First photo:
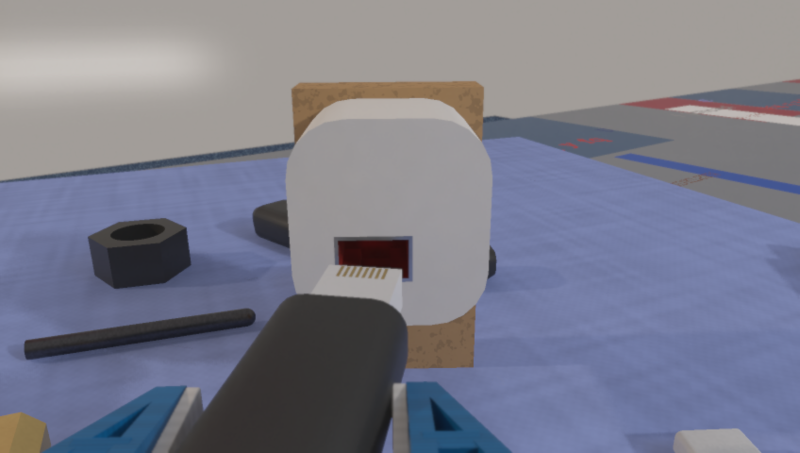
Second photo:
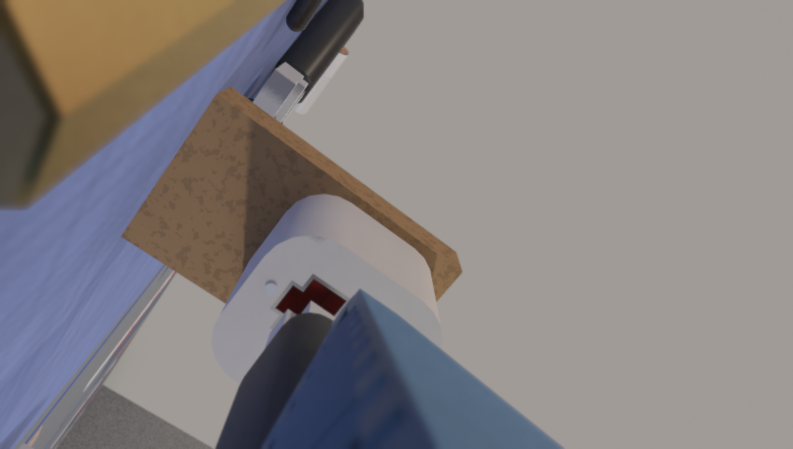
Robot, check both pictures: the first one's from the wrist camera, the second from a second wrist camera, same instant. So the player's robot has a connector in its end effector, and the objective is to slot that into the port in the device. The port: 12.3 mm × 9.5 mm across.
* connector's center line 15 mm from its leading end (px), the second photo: (301, 375)
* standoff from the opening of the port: 10.5 mm
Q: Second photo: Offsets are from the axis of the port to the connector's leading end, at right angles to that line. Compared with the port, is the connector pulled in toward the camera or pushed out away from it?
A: Pulled in
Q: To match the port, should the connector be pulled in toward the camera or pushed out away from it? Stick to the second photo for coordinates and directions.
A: Pushed out
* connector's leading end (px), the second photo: (306, 339)
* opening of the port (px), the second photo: (310, 314)
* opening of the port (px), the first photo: (373, 259)
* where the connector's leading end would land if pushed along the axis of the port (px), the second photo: (313, 309)
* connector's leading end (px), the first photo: (366, 285)
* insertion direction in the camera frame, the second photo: [-0.02, -0.33, 0.94]
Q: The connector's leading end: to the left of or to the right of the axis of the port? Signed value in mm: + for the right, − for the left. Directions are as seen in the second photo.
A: 0.3
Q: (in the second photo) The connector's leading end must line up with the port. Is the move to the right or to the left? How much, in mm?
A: left, 0.3 mm
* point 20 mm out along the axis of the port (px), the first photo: (371, 312)
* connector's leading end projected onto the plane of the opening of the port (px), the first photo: (368, 260)
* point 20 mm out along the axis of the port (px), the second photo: (295, 376)
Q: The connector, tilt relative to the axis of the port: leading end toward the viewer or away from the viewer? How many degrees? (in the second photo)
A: away, 11°
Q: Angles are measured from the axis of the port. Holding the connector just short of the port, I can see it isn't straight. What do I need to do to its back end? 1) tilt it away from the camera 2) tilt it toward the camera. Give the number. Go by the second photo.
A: 1
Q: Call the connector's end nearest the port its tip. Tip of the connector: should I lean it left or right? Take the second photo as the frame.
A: Right.
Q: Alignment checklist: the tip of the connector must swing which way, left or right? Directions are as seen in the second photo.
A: right
